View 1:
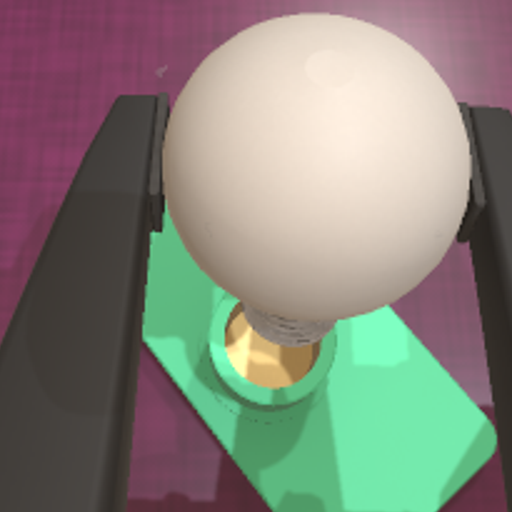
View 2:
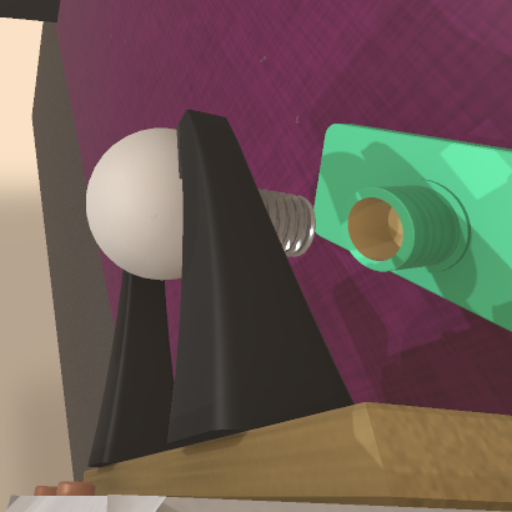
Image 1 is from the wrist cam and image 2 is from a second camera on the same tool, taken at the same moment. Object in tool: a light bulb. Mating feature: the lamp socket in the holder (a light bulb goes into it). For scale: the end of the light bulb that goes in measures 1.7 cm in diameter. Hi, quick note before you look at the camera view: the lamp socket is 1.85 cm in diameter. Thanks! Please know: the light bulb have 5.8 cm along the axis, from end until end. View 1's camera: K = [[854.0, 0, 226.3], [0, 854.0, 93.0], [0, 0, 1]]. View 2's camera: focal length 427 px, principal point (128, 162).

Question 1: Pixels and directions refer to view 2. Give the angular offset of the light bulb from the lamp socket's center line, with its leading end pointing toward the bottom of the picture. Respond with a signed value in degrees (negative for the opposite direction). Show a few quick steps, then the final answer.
Leading end at (297, 226)
50 mm back along its center line: (119, 195)
If it were straight, that would be at (123, 239)
The difference has a component of 45.7 px toward the top of the picture
At about 4.16 px/mm, that's 45.7 / 4.16 = 11.0 mm
Its tail end leans asin(11.0 / 50) = 13° that way, so its leading end points toward the bottom of the picture
Final answer: 13

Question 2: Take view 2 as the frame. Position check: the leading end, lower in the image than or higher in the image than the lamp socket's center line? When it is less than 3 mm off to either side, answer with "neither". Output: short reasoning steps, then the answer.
Leading end at (297, 226), lamp socket at (373, 228)
Gap along the axis ≈ 27.0 mm
Pushed straight in, it lands at (372, 220)
Its miss has a component of 8.1 px toward the top of the picture
Scale that way ≈ 3.5 px/mm
Offset = 8.1 / 3.5 = 2.3 mm
Final answer: neither

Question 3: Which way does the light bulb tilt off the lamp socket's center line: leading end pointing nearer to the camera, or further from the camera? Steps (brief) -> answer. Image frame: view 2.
If it were straight, the light bulb would be seen about 50° from end-on
It's seen about 57° from end-on
Its tail end leans 57 - 50 = 7° further from the camera, so its leading end points nearer to the camera
Final answer: nearer
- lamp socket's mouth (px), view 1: (272, 336)
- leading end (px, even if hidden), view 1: (290, 299)
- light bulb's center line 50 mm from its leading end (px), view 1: (322, 112)
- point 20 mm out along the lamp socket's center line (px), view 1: (280, 318)
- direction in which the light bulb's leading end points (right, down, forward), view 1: [-0.01, 0.62, 0.78]
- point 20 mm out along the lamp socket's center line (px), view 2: (319, 233)
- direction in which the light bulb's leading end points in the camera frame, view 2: [0.97, 0.18, 0.18]
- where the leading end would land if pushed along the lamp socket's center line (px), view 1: (279, 326)

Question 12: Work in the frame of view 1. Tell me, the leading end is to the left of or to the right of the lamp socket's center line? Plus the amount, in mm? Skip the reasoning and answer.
right, 1.2 mm

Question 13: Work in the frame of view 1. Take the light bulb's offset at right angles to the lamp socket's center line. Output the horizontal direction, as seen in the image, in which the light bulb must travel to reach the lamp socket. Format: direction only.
left
